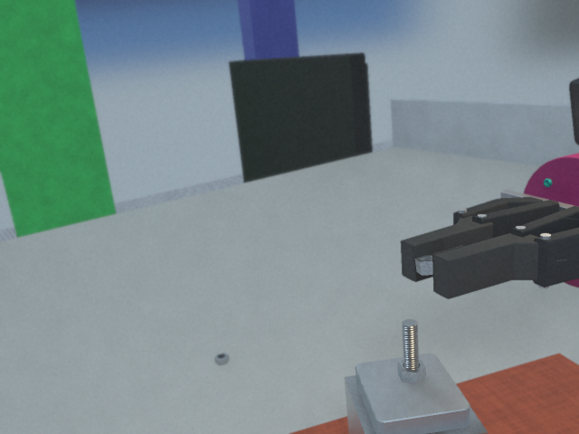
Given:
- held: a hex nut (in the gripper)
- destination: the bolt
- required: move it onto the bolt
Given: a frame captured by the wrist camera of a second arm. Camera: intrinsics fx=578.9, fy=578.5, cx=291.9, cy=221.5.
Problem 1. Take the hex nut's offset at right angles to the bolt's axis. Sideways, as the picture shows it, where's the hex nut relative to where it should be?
Too far right
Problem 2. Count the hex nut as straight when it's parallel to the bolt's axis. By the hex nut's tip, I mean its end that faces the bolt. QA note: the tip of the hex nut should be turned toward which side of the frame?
Left
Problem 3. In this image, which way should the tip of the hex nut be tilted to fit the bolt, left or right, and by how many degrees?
Left, 5.7 degrees
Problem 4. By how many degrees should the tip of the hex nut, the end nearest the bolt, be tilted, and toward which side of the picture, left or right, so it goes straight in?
5.7° to the left
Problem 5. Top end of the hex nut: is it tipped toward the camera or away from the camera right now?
away
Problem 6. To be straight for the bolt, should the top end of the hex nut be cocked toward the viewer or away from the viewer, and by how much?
Toward the viewer, 8.4°
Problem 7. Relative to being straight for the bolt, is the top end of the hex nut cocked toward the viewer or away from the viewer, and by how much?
Away from the viewer, 8.4°
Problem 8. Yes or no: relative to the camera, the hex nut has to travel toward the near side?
No
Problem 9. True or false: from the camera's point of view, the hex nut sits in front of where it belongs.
True
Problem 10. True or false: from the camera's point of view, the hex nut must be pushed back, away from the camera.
True
